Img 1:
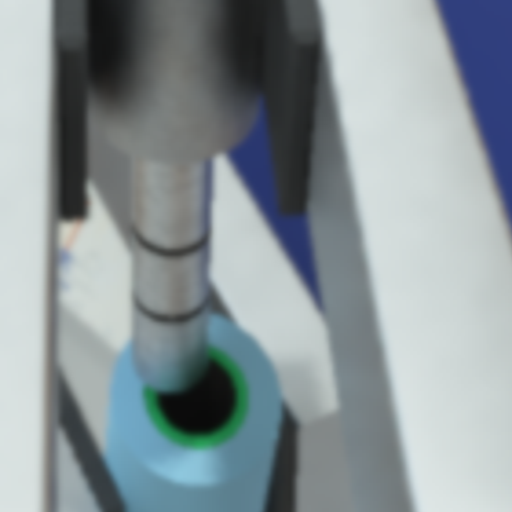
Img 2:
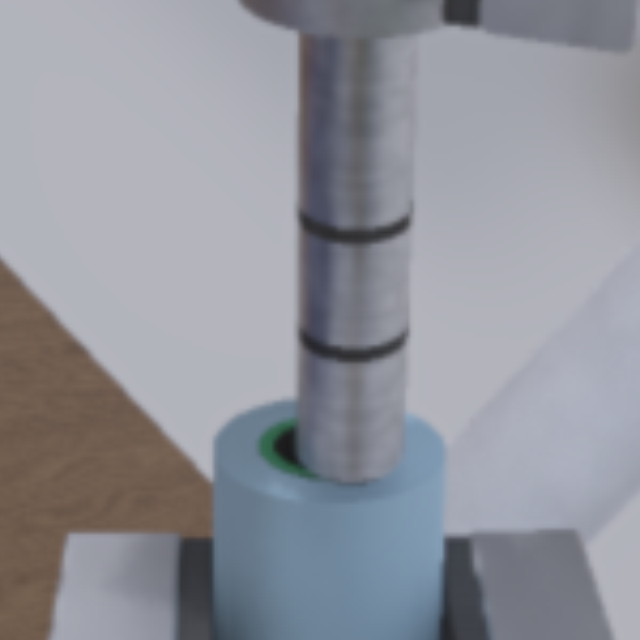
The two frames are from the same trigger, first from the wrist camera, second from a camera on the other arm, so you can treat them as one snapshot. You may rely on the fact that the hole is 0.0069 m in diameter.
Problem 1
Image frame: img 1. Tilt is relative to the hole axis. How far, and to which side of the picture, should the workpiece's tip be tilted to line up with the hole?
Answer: 4° to the left
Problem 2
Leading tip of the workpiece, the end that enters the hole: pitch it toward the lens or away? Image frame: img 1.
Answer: Away
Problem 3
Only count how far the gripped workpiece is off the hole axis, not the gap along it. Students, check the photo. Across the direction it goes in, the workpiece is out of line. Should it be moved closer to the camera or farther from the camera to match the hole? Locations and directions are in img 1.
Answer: Closer
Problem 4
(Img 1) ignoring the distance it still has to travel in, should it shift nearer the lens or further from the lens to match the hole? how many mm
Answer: nearer the lens, 1.8 mm
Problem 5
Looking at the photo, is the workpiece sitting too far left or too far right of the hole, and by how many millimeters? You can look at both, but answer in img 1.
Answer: Too far left, 2.5 mm
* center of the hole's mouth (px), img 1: [196, 394]
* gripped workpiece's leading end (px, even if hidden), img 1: [169, 364]
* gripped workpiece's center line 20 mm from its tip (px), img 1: [172, 191]
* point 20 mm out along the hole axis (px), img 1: [215, 256]
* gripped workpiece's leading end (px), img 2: [349, 462]
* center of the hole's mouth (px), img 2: [329, 446]
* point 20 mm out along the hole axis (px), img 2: [335, 130]
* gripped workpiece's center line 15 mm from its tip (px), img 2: [354, 240]
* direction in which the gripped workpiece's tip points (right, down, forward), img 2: [0.00, 0.90, 0.43]
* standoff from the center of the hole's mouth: 0.4 mm
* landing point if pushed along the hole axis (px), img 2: [349, 469]
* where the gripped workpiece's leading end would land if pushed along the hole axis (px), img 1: [169, 367]
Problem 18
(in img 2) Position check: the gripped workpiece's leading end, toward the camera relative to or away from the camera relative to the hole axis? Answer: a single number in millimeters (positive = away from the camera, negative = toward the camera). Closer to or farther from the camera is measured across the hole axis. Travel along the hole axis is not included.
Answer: -2.8
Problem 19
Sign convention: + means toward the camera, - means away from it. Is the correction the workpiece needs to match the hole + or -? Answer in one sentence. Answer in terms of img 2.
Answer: The correction is -.
